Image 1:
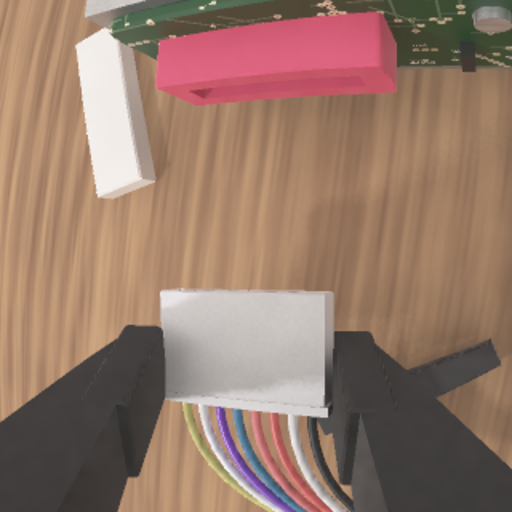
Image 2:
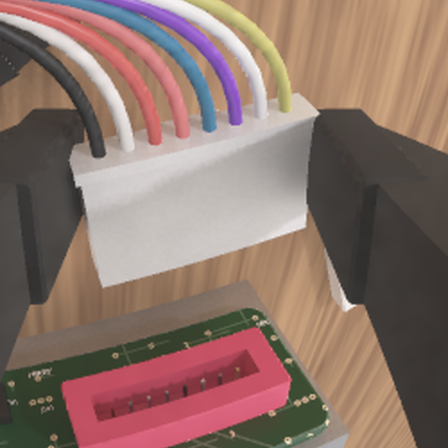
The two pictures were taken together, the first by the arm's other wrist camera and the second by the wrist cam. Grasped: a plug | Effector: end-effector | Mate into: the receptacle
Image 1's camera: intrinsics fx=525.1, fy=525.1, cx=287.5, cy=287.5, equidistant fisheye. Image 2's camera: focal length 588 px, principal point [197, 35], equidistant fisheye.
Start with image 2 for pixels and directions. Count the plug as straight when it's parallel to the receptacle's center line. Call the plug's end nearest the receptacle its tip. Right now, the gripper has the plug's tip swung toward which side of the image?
Right
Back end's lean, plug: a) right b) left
b
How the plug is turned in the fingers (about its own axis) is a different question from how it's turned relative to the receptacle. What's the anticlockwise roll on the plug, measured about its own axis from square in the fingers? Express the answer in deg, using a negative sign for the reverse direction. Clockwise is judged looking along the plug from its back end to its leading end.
21
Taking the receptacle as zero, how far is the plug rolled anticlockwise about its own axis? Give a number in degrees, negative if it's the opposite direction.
-1
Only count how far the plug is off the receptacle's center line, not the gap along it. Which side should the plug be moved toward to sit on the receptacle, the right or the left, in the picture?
left
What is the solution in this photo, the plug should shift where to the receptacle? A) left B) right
A
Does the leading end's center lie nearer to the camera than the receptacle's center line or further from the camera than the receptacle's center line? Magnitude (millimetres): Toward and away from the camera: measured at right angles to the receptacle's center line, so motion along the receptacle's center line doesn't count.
2.4 mm further
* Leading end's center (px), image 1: [243, 290]
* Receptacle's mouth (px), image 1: [274, 87]
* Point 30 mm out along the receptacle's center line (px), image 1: [269, 231]
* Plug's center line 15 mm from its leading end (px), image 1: [244, 361]
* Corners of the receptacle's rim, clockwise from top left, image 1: [188, 91], [358, 75], [367, 86], [204, 98]
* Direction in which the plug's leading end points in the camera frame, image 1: [-0.01, -1.00, -0.07]
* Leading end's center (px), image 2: [201, 246]
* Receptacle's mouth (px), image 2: [175, 385]
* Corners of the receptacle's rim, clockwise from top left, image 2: [89, 395], [246, 348], [260, 371], [98, 422]
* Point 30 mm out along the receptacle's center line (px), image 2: [172, 302]
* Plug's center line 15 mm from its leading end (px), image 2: [198, 180]
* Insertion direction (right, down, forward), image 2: [0.00, 0.91, 0.42]
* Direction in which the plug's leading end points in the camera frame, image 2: [0.04, 0.90, 0.43]
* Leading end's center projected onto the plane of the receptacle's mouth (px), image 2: [199, 376]
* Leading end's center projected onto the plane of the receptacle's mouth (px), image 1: [250, 89]
